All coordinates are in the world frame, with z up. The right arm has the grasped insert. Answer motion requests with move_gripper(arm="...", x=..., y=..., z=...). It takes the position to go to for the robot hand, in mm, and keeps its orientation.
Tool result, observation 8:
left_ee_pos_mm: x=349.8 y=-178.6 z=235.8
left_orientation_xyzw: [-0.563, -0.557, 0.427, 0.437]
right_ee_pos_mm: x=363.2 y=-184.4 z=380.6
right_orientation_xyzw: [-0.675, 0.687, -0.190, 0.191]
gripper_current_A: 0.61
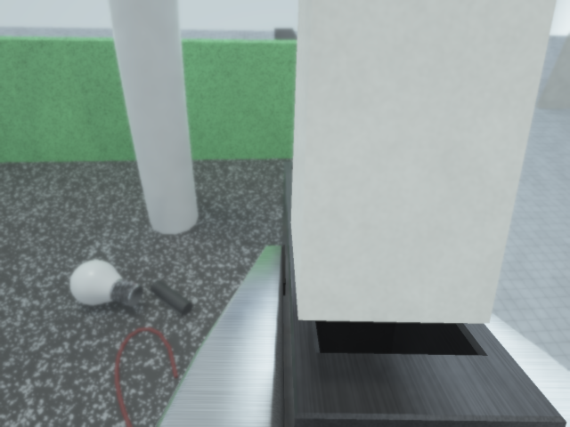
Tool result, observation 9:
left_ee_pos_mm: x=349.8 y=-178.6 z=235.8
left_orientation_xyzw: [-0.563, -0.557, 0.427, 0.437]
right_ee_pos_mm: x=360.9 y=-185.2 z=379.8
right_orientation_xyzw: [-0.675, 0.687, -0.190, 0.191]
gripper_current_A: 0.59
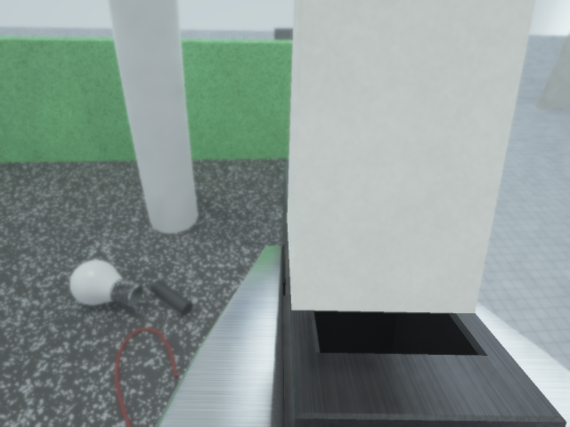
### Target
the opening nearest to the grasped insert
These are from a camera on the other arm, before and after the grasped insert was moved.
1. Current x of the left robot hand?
349.8 mm
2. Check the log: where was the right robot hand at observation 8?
x=363.2 y=-184.4 z=380.6
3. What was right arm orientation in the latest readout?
[-0.675, 0.687, -0.190, 0.191]
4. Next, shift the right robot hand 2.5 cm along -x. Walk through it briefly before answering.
Now at x=360.9 y=-185.2 z=379.8
Move by x=-25.0 y=0.0 z=0.0
x: 360.9 - 25.0 = 335.9
y: -185.2 + 0.0 = -185.2
z: 379.8 + 0.0 = 379.8
Final answer: move_gripper(arm="right", x=335.9, y=-185.2, z=379.8)
